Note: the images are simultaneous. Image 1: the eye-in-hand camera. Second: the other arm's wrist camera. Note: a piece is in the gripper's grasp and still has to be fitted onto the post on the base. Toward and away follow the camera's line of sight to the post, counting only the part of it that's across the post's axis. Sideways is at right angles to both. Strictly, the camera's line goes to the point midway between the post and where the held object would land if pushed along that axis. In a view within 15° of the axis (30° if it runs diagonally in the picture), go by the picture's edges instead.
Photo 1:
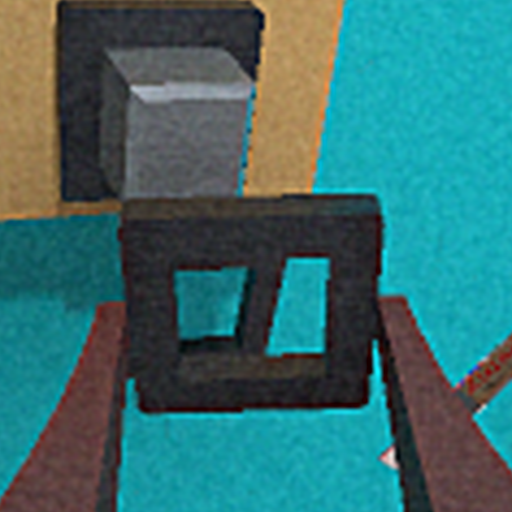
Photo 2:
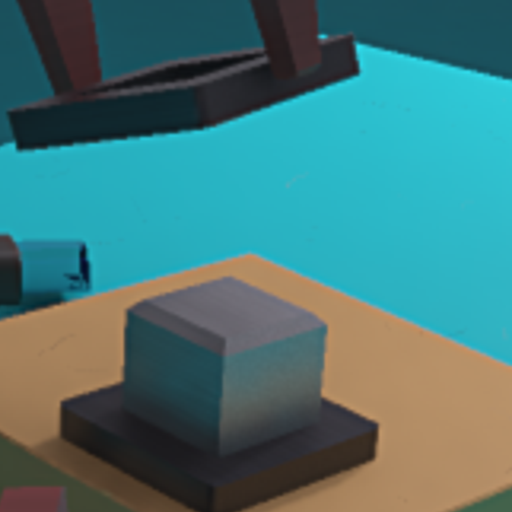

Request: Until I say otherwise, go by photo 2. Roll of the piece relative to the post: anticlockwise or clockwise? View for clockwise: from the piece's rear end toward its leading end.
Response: anticlockwise
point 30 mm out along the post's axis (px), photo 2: (239, 128)
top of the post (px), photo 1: (192, 150)
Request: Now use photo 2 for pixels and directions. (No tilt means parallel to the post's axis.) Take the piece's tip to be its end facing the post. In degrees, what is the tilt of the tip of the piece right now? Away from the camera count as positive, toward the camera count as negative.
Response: -11°
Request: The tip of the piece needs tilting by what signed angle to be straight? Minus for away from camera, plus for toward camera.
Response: -11°
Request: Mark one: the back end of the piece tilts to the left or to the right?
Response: left
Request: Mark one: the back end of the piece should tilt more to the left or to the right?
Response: right
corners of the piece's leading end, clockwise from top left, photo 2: (11, 153), (176, 98), (366, 73), (207, 129)
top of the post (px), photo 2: (227, 305)
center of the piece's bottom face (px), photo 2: (190, 113)
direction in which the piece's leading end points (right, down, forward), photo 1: [-0.03, -0.64, 0.77]
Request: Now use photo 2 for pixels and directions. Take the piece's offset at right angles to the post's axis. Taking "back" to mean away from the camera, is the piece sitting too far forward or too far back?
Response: too far forward
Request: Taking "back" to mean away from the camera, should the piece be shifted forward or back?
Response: back
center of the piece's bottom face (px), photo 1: (251, 298)
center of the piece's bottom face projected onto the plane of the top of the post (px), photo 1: (187, 202)
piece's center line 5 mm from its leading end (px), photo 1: (252, 317)
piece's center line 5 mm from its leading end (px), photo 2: (183, 80)
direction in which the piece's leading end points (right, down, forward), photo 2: [0.20, 0.92, 0.33]
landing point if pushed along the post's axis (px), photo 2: (179, 319)
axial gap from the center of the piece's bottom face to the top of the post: 34.0 mm
